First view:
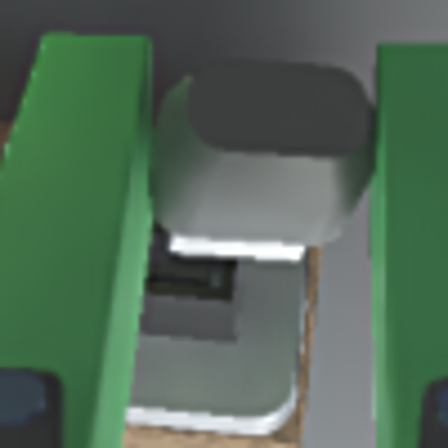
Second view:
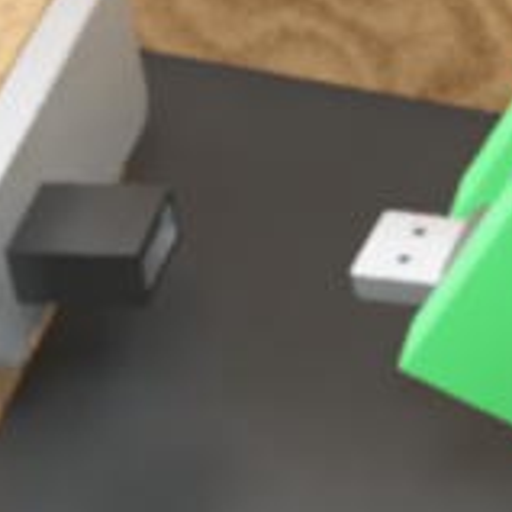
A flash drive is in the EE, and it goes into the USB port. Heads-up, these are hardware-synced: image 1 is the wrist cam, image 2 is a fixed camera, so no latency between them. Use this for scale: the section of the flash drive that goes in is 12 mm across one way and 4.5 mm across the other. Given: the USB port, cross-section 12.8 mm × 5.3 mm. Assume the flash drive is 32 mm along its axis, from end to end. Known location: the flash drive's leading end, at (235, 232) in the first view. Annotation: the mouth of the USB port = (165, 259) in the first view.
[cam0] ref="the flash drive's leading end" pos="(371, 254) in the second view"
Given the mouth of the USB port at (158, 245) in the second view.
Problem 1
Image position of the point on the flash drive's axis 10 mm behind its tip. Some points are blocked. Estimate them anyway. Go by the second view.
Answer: (447, 263)
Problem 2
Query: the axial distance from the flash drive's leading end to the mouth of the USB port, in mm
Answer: 31 mm
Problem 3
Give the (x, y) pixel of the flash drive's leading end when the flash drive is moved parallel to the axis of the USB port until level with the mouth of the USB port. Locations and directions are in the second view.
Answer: (128, 247)
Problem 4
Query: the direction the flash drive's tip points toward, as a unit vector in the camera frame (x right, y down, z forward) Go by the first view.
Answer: [-0.14, 0.41, 0.90]
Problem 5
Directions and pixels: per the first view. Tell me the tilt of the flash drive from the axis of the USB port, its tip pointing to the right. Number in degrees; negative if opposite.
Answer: -8
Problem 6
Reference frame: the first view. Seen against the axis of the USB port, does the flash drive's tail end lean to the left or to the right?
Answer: right
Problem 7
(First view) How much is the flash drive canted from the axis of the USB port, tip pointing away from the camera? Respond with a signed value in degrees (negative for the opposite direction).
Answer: +2
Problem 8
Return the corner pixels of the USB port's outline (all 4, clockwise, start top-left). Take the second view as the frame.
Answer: (169, 200), (176, 234), (148, 291), (140, 257)
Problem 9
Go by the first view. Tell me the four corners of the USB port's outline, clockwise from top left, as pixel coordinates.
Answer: (109, 230), (226, 241), (221, 288), (102, 276)
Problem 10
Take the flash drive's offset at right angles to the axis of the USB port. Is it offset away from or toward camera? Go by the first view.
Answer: Toward
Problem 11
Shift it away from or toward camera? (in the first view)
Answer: Away
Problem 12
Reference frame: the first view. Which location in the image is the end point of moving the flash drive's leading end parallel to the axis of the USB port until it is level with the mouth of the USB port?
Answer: (244, 323)
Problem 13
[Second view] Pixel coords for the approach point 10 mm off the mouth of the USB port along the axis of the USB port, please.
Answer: (236, 247)
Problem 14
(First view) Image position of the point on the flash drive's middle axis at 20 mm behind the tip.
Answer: (261, 159)
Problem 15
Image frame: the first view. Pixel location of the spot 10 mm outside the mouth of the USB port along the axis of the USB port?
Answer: (158, 229)
